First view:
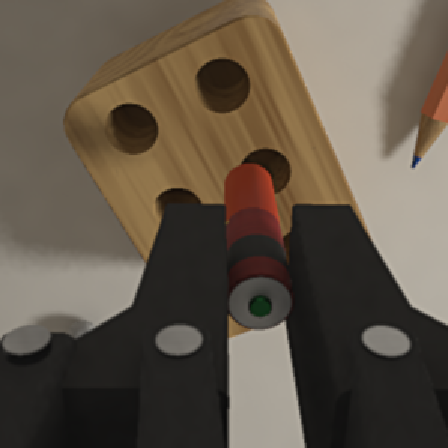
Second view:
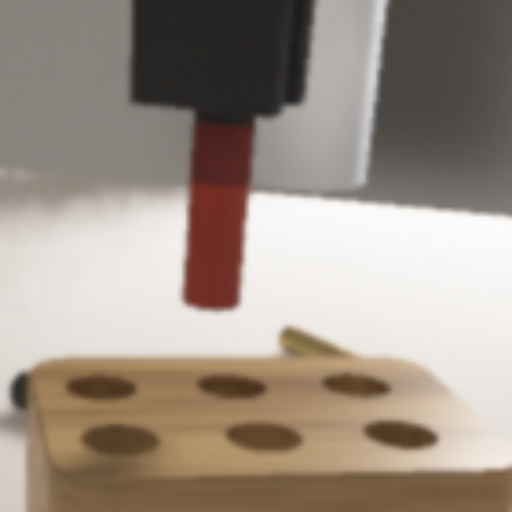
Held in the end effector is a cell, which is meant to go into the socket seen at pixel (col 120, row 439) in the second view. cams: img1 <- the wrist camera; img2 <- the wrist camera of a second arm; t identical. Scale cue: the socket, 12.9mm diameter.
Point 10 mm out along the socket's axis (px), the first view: (124, 144)
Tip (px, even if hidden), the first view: (247, 185)
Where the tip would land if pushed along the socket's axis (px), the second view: (204, 391)
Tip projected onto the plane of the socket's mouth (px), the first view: (246, 157)
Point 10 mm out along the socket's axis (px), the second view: (123, 381)
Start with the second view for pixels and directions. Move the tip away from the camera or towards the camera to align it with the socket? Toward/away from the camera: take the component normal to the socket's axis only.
Towards
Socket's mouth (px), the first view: (131, 129)
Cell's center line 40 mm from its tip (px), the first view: (258, 288)
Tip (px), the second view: (210, 304)
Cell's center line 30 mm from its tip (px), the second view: (223, 130)
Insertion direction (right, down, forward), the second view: [-0.07, 0.93, 0.35]
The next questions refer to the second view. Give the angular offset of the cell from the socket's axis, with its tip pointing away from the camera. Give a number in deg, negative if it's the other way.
-1
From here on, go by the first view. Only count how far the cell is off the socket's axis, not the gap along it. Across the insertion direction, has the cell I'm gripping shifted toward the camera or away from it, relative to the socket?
It has shifted away from the camera.
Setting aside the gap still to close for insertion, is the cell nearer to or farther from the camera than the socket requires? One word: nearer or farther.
farther
